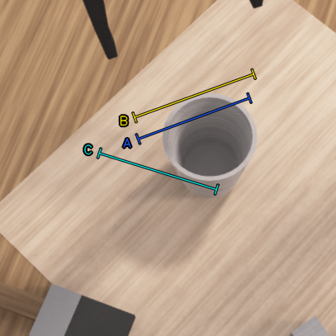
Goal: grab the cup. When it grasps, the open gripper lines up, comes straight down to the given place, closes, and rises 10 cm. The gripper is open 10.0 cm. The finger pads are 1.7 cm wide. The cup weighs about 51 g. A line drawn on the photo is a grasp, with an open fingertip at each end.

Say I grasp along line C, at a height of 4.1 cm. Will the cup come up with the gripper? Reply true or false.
false
